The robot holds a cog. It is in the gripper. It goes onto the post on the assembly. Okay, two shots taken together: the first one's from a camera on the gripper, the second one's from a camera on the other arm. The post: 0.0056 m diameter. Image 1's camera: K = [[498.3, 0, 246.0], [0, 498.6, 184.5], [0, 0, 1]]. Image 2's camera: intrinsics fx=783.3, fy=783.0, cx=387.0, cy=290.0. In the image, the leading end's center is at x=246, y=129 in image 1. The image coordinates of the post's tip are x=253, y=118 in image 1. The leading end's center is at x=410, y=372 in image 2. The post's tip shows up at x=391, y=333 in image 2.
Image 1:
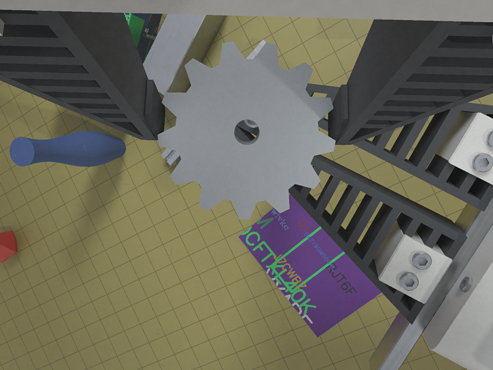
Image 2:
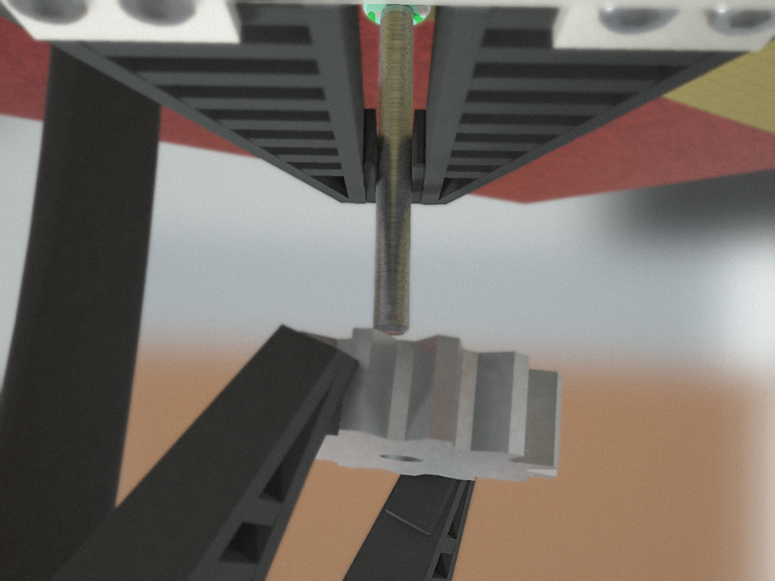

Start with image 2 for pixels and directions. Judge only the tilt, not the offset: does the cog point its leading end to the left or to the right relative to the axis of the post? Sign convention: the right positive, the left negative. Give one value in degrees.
5
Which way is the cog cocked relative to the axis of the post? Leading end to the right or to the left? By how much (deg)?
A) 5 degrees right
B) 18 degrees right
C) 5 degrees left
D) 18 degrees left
A
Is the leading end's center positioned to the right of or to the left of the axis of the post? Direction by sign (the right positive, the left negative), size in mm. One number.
3.1
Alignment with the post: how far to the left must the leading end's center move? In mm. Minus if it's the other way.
3.1
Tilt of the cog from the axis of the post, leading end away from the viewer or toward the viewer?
Away
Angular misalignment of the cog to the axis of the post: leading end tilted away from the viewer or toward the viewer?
Away
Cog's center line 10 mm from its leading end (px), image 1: x=246, y=131
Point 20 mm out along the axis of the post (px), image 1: x=246, y=124
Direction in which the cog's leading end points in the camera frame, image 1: [0.00, -0.16, 0.99]
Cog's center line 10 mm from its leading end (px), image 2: x=403, y=439
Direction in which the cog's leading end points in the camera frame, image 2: [0.11, -0.94, 0.32]
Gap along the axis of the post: 5.9 mm
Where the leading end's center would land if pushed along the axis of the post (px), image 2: x=411, y=333
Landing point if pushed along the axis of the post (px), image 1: x=248, y=127
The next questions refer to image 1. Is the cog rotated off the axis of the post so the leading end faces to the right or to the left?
Left
